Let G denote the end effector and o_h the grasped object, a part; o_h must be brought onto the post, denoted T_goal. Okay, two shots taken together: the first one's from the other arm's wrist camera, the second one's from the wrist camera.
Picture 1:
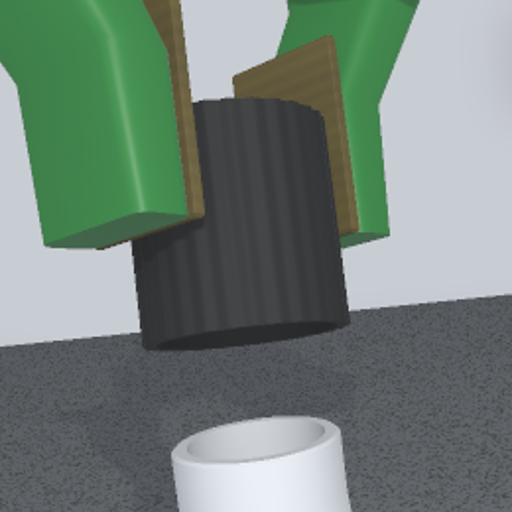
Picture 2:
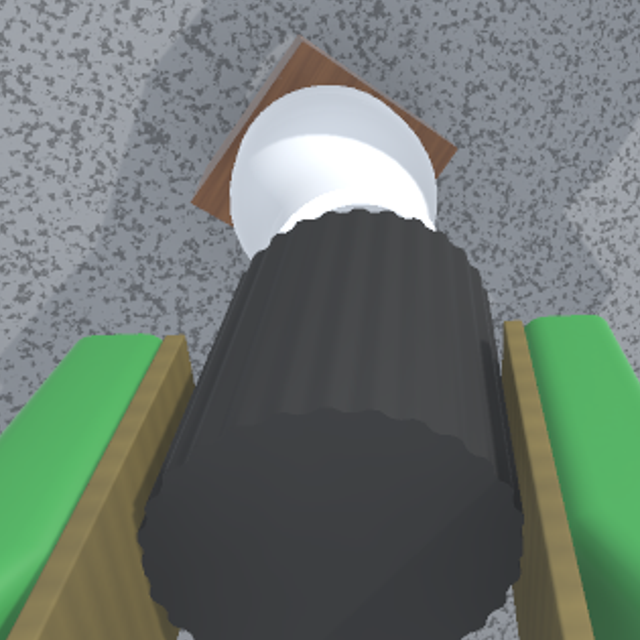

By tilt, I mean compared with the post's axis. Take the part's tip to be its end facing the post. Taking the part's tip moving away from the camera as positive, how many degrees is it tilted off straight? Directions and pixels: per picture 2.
-8°
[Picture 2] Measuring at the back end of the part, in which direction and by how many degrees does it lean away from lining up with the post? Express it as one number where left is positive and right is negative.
+12°
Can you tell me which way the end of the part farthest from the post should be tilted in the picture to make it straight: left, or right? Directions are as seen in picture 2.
Right
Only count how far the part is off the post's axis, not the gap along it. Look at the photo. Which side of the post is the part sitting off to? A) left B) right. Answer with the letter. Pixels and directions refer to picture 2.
A
